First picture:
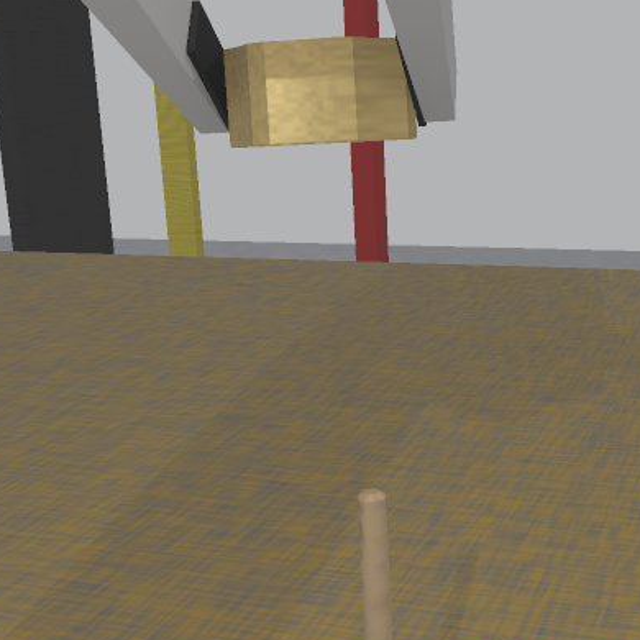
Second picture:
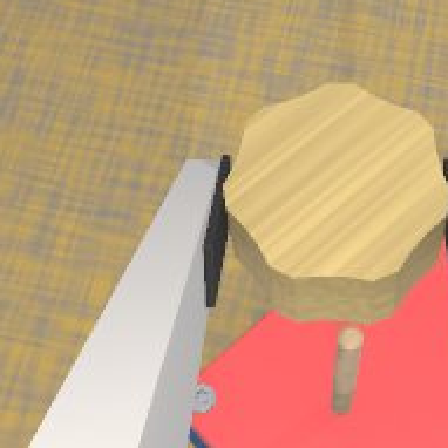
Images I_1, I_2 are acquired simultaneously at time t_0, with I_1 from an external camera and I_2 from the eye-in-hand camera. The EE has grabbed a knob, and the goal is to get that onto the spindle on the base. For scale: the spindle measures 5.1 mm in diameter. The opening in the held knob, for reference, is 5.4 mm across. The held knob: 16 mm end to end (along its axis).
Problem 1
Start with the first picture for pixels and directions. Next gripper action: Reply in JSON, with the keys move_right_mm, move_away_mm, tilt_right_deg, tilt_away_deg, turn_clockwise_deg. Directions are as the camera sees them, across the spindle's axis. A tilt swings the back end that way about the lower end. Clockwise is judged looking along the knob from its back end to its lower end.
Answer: {"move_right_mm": 4.6, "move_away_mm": 0.4, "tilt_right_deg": 0, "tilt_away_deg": -5, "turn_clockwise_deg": 0}
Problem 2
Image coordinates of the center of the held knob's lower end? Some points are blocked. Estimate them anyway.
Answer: (326, 143)
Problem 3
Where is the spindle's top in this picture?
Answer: (371, 491)
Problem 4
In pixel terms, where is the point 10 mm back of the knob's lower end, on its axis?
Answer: (322, 81)
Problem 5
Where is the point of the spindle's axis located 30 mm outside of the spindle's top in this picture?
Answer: (363, 329)
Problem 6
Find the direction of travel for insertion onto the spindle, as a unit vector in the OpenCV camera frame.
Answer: [0.04, 0.96, 0.27]
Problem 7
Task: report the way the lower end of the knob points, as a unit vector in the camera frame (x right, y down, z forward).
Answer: [0.05, 0.98, 0.19]
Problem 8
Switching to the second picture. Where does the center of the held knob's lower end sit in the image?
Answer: (336, 228)
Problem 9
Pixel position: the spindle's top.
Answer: (350, 335)
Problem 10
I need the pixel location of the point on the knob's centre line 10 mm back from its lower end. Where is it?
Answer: (337, 197)
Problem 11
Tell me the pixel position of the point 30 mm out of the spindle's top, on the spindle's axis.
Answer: (357, 288)
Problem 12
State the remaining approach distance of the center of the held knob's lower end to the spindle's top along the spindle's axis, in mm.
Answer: 62 mm
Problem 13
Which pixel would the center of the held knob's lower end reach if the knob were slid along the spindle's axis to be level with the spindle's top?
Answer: (328, 342)
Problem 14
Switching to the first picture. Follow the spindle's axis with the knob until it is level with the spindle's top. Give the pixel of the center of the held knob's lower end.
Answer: (345, 494)
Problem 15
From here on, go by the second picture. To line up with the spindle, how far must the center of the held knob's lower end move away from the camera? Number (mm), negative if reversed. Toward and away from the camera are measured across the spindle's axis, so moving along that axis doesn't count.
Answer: 2
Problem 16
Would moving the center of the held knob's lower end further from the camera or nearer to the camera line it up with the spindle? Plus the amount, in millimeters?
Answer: 2 mm further
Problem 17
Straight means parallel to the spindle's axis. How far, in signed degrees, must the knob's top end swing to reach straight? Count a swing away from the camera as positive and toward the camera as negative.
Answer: -5°
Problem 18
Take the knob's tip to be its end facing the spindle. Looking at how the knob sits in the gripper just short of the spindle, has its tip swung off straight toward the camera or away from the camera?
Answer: Its tip has swung 5° toward the camera.
